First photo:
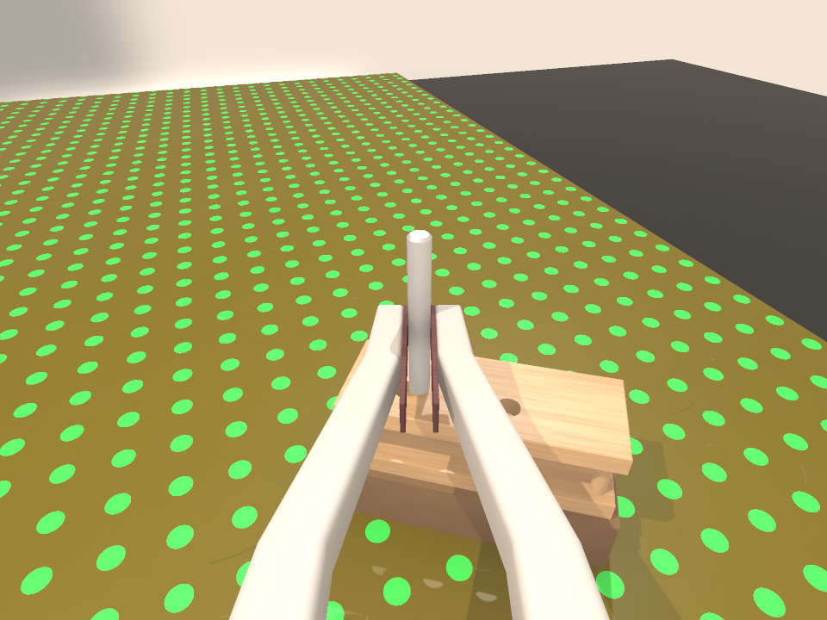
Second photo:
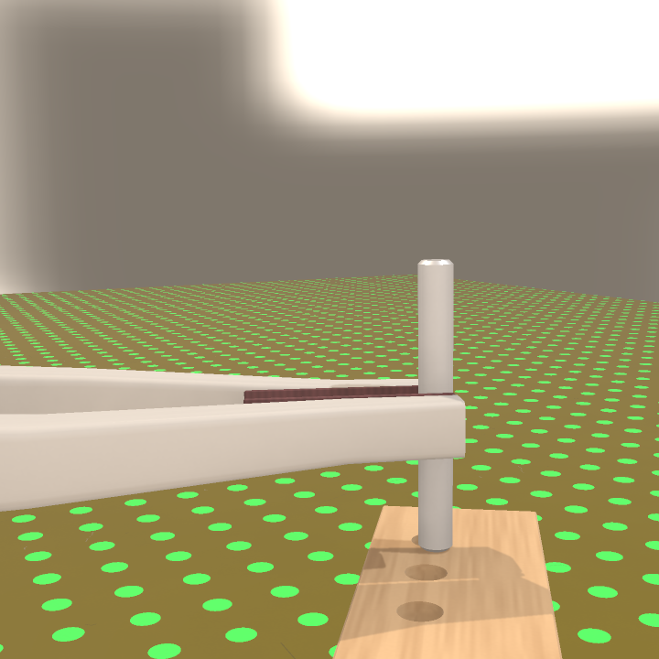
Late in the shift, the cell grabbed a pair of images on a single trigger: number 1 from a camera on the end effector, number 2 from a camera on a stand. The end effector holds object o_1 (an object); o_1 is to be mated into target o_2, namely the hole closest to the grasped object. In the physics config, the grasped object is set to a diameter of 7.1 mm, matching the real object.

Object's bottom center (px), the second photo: (435, 547)
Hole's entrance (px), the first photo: (406, 389)
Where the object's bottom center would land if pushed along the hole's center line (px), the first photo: (419, 389)
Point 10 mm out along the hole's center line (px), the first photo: (405, 368)
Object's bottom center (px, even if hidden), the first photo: (419, 388)
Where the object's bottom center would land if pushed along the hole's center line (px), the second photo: (435, 548)
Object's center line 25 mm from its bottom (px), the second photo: (435, 429)
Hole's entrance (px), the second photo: (430, 540)
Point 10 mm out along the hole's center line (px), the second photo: (430, 494)

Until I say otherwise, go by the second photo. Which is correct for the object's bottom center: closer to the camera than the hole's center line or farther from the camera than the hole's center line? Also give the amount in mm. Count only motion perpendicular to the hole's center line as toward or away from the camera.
4.5 mm closer

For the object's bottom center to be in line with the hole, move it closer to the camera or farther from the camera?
Farther
